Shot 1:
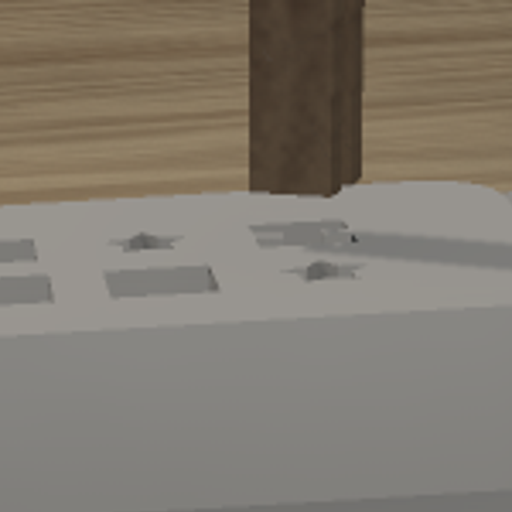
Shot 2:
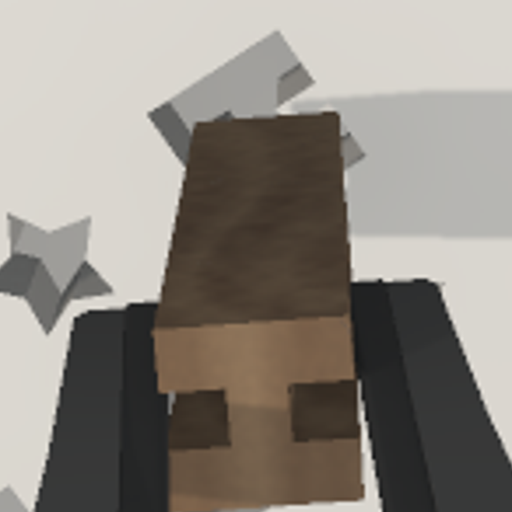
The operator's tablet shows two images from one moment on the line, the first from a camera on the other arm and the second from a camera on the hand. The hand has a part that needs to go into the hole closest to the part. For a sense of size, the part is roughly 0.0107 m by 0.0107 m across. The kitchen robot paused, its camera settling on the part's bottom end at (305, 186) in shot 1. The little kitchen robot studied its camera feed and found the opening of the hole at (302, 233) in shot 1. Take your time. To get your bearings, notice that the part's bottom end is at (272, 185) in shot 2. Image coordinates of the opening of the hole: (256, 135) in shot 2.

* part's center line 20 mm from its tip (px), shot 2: (267, 271)
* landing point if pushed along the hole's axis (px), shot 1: (305, 238)
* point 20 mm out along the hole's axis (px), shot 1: (301, 70)
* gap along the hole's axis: 6.4 mm
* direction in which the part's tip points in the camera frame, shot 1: [0.04, 0.91, 0.42]
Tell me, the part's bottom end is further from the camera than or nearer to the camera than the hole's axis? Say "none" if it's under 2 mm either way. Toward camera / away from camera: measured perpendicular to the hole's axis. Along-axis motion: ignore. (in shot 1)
nearer
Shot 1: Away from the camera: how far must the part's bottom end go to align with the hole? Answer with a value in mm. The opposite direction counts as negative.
2.5
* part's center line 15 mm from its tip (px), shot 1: (306, 61)
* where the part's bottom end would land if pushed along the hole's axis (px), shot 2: (274, 160)
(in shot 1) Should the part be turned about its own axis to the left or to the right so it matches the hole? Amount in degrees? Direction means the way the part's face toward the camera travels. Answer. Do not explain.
29 deg right
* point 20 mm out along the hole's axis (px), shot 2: (247, 216)
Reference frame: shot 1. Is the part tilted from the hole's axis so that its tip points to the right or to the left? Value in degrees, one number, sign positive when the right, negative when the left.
-1
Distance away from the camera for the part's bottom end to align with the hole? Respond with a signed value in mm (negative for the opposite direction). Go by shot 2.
-1.9
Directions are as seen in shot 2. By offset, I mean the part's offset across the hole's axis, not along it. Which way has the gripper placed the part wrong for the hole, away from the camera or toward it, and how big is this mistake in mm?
Away from the camera, 1.9 mm.
